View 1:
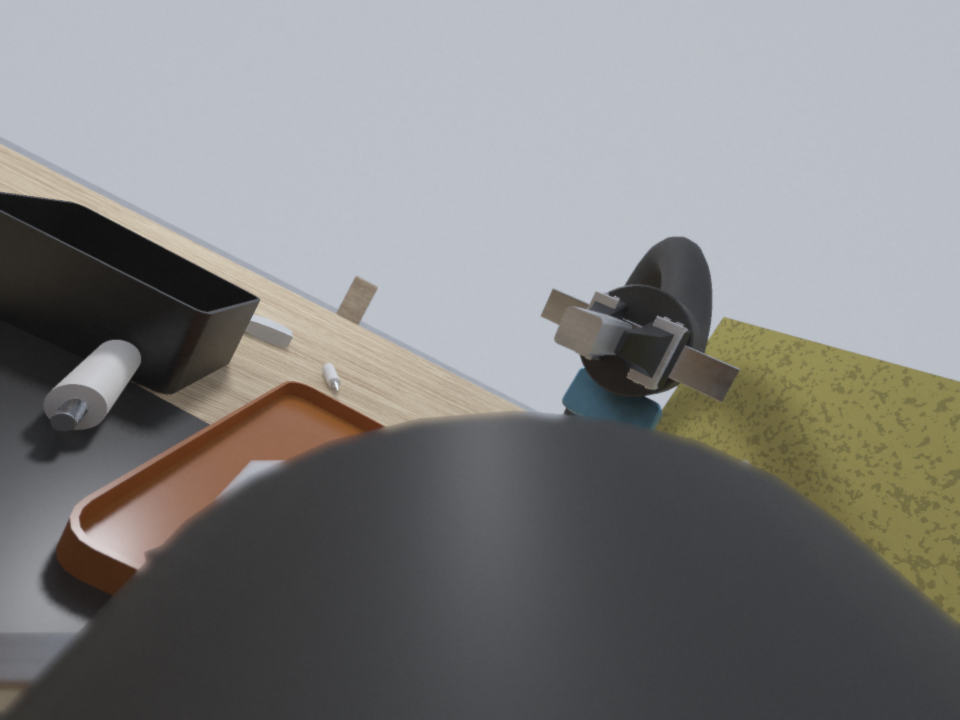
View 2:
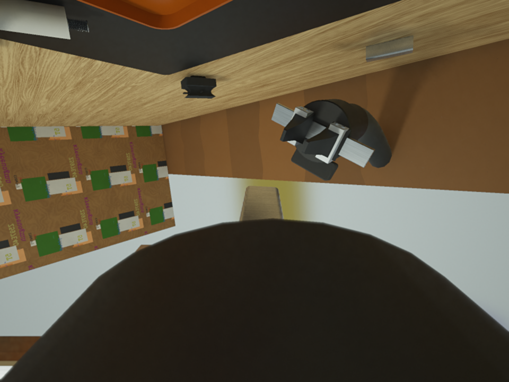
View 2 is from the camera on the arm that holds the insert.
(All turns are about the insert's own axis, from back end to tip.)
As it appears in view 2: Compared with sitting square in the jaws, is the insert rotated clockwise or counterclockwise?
clockwise
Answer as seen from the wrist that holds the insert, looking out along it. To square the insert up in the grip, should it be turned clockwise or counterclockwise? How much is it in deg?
counterclockwise, 2°
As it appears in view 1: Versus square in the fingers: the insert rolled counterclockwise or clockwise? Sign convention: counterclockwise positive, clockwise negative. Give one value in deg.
+2
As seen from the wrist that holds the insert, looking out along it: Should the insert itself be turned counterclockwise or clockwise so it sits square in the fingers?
counterclockwise
